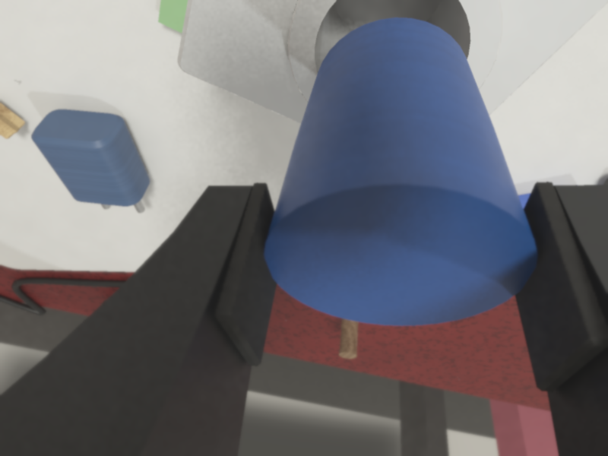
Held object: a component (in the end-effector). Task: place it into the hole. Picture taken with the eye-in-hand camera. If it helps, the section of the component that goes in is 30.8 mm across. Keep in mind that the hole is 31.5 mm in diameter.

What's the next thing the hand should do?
It's lined up and straight, so slide it straight in.
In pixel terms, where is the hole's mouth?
(389, 57)
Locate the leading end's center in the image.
(389, 95)
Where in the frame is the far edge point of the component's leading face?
(390, 151)
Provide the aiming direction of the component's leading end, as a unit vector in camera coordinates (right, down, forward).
[0.13, -0.79, 0.60]
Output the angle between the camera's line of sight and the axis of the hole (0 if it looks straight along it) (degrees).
29
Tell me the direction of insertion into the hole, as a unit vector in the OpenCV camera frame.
[0.12, -0.79, 0.60]
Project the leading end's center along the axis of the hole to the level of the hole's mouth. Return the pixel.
(388, 56)
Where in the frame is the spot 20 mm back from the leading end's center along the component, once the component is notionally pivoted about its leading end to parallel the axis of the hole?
(390, 170)
